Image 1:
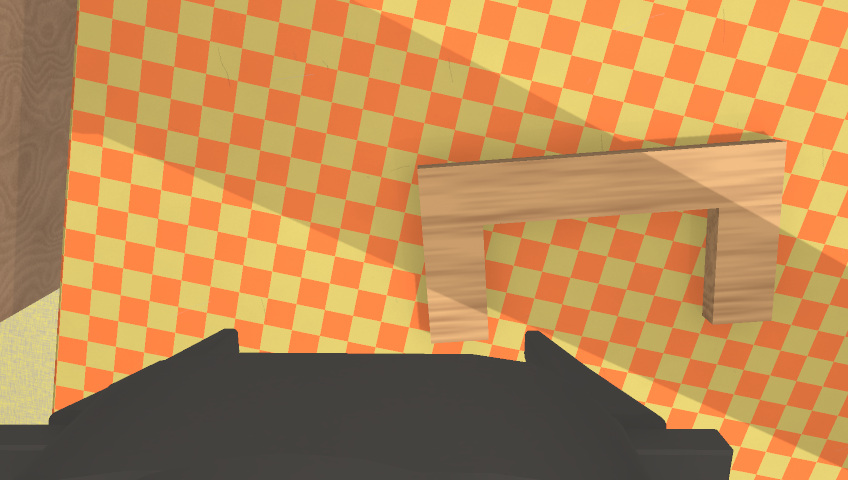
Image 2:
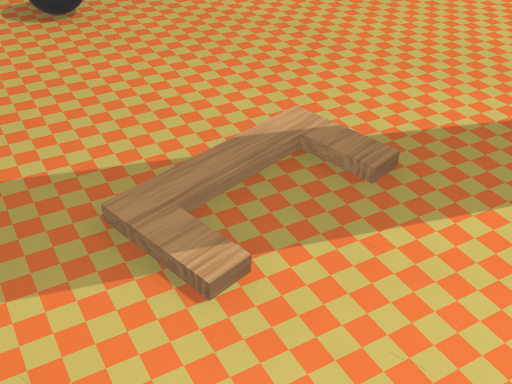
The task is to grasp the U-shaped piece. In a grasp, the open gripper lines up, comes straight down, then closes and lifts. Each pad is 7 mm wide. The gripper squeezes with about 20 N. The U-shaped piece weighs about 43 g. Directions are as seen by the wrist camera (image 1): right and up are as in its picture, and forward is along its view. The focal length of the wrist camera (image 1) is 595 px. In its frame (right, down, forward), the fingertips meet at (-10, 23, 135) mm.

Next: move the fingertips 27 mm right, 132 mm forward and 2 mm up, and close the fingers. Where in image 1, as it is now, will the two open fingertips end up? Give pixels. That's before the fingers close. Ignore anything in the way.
(390, 286) and (535, 287)

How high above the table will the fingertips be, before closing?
7 mm

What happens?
It's held firmly, and lifts cleanly.

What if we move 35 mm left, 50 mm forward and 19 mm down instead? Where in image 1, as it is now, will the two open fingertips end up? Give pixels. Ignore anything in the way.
(176, 374) and (385, 375)

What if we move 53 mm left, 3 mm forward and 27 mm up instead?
(13, 223) and (293, 225)

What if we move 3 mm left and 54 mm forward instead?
(282, 312) and (487, 314)

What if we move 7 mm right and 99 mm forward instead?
(334, 298) and (499, 299)

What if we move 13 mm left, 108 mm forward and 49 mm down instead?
(290, 416) and (449, 417)

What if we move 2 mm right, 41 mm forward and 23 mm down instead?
(288, 397) and (507, 398)
